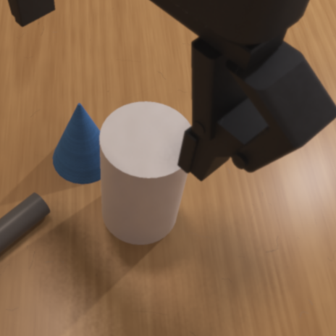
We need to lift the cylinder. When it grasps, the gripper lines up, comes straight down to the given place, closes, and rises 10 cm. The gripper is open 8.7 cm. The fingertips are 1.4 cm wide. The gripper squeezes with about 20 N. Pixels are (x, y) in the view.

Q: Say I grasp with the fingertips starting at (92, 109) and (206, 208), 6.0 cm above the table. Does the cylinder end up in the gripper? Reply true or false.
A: true
